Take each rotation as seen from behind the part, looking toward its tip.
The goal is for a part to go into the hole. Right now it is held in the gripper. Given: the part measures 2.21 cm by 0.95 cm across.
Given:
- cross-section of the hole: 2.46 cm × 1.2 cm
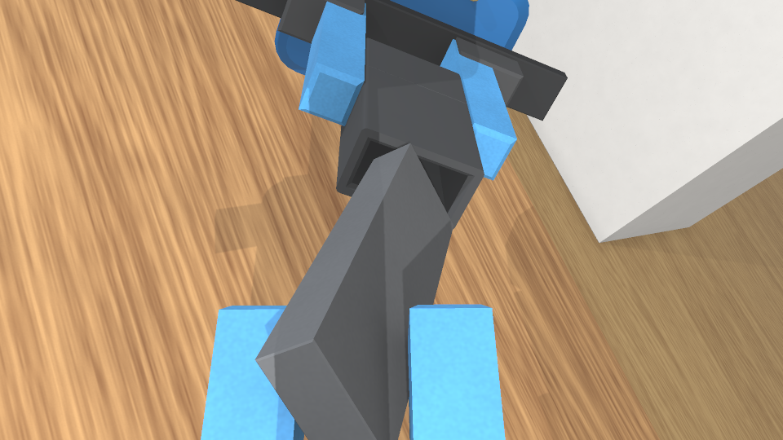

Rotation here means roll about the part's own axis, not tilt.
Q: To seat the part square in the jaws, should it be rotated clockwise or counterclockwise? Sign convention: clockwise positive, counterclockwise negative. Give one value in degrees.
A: 28.1
